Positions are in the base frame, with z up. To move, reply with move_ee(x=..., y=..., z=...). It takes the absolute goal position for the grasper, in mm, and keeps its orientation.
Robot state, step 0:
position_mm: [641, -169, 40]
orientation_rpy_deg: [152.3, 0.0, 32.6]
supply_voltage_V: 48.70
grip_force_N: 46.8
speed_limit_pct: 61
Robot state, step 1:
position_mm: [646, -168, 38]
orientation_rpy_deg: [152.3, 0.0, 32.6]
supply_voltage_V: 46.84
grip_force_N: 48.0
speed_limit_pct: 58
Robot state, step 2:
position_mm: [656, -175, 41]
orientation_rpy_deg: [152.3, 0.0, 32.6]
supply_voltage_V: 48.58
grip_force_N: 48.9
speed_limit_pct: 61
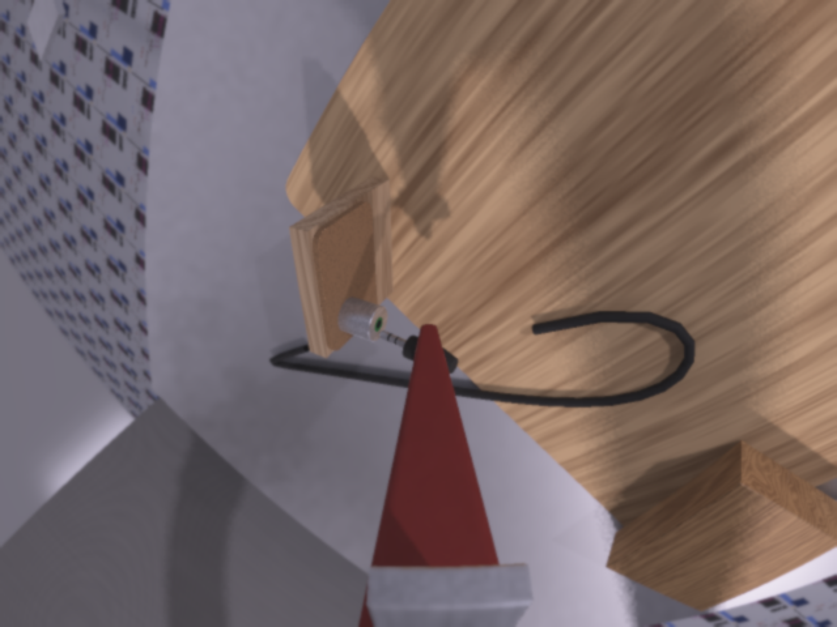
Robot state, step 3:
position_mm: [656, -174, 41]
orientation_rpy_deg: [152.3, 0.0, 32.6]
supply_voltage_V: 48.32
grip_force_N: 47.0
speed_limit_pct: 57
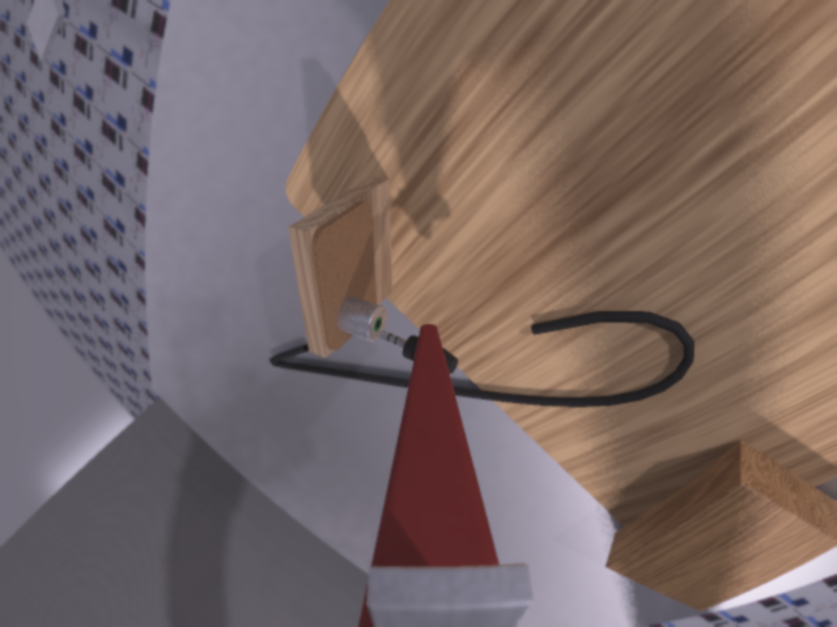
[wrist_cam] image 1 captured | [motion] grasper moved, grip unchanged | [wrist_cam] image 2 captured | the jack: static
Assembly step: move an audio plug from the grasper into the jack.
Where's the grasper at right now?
[656, -174, 41]

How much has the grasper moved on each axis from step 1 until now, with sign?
[10, -6, 3]

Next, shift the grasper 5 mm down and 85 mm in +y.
move_ee(x=656, y=-89, z=36)
